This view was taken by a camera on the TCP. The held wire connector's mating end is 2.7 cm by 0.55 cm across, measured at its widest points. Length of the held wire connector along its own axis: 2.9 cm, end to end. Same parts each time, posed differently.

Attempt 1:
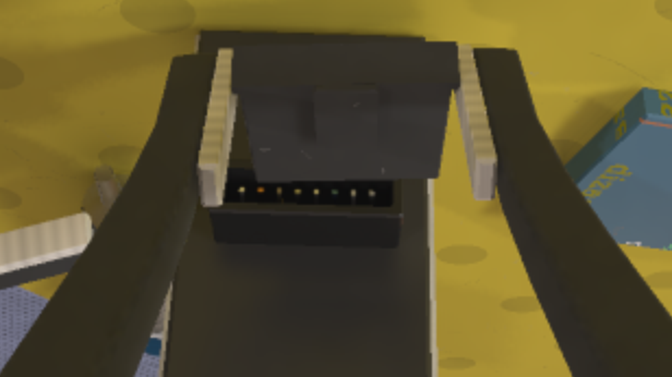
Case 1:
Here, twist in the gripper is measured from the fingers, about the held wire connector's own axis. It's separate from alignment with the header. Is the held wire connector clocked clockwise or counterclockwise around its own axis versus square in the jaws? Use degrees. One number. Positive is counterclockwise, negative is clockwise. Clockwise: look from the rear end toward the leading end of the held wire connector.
0.0
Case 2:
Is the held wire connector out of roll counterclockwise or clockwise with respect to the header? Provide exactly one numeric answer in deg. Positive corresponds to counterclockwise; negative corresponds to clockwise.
2.2
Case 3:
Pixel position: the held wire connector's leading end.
[347, 164]

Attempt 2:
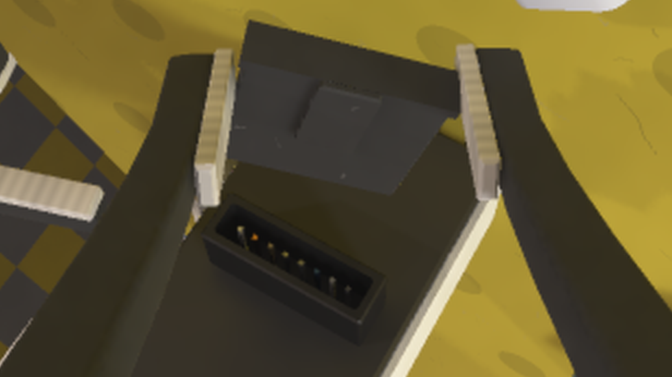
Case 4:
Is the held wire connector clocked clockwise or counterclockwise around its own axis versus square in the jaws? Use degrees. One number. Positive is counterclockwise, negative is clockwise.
-8.9
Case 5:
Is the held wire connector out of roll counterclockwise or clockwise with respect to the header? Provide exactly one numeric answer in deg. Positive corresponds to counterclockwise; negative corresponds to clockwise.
22.4
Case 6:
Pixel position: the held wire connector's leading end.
[307, 160]

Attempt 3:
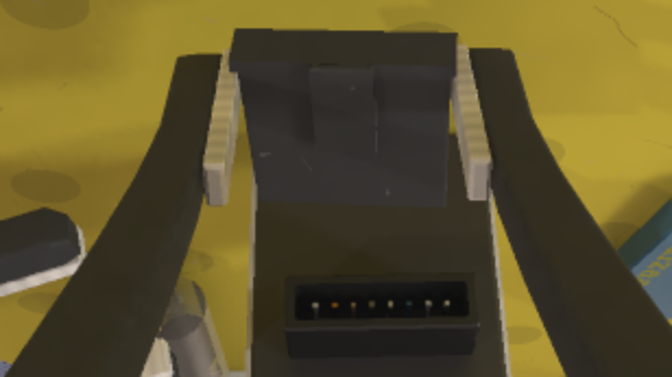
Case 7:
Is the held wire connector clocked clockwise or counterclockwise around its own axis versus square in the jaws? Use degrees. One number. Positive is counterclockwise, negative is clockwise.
-5.1
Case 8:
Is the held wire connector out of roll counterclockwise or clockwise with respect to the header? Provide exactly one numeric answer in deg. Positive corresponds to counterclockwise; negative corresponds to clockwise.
-5.0
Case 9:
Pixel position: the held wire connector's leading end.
[352, 190]

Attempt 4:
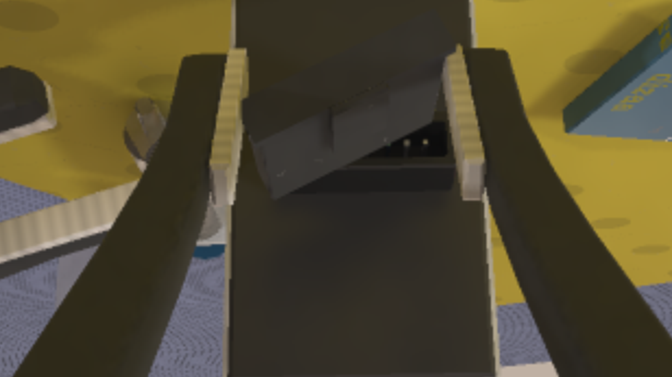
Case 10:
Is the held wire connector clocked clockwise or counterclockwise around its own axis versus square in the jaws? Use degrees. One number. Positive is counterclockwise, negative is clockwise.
26.2
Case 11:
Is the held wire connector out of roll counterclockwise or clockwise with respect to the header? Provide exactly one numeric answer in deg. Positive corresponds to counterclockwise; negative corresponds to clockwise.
26.2
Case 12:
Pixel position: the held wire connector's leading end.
[345, 145]

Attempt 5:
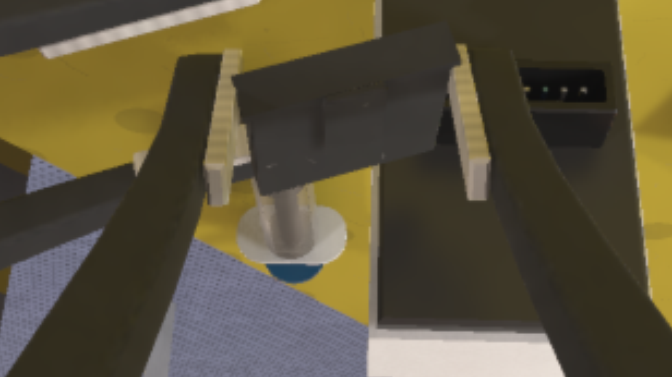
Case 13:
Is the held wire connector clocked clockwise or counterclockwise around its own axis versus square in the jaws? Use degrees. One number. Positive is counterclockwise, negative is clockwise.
15.7
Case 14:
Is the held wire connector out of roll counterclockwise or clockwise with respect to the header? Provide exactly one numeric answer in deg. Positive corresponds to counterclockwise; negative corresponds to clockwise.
18.4
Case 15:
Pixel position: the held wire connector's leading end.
[343, 157]

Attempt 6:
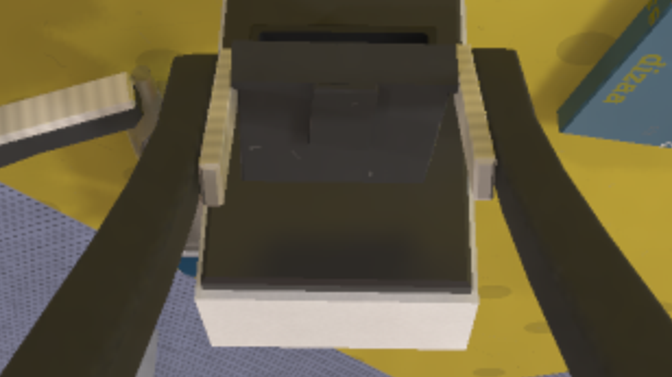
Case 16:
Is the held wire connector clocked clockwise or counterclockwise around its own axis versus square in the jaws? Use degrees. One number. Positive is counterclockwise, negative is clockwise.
0.0
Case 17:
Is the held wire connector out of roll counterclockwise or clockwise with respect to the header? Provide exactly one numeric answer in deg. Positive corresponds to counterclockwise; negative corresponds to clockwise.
2.1
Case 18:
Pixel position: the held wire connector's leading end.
[333, 166]
